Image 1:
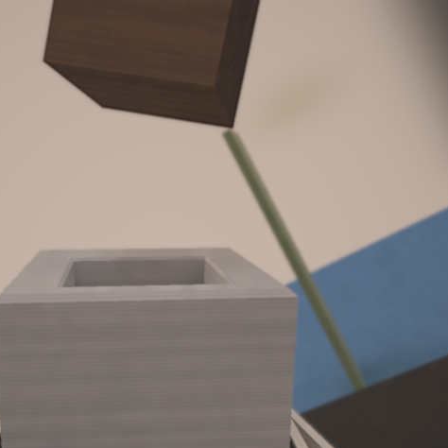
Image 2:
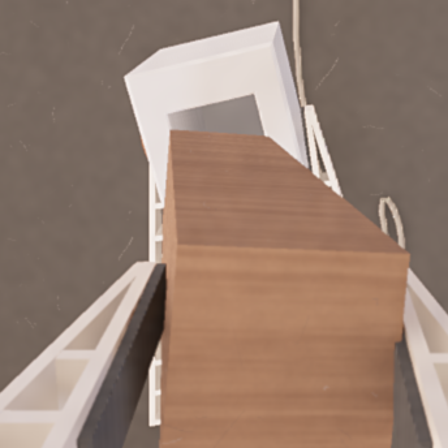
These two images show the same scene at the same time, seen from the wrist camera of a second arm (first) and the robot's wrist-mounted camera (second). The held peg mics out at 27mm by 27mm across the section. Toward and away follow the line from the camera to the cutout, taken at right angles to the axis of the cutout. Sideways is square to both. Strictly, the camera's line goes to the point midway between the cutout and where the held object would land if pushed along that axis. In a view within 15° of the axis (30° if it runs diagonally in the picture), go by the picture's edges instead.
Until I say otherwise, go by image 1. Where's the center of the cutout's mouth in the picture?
(143, 269)

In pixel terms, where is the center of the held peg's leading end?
(148, 99)

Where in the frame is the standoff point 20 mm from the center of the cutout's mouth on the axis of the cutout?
(142, 159)

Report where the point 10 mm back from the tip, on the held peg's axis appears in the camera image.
(160, 39)

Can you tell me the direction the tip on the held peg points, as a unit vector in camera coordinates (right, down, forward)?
[-0.20, 0.97, 0.11]

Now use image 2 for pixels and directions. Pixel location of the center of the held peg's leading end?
(215, 181)

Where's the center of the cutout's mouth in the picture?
(221, 146)

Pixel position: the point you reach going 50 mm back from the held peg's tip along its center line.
(232, 224)

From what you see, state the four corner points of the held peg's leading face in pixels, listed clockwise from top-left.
(169, 129), (269, 135), (260, 232), (162, 228)

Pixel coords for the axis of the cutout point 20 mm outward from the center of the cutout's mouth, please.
(214, 165)

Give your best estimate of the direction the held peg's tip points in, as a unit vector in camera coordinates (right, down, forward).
[-0.18, -0.09, 0.98]

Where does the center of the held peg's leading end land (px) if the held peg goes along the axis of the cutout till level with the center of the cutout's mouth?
(226, 151)

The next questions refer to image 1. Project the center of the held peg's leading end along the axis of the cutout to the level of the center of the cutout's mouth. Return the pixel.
(149, 271)

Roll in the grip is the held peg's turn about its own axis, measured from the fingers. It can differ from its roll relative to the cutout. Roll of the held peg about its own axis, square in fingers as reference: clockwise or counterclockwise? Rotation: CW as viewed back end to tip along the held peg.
clockwise

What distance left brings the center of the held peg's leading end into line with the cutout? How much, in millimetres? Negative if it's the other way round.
1.2

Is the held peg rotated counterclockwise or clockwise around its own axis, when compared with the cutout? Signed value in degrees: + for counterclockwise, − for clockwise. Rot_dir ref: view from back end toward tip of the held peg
-19

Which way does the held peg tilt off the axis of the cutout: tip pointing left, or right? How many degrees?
left, 12°

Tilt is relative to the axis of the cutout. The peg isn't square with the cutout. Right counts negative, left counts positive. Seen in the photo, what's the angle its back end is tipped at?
-12°

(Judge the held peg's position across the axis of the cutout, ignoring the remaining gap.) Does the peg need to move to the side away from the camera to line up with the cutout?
Yes

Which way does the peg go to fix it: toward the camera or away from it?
Away from the camera, 1.9 mm.

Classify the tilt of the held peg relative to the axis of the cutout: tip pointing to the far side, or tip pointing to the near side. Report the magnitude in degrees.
near side, 6°
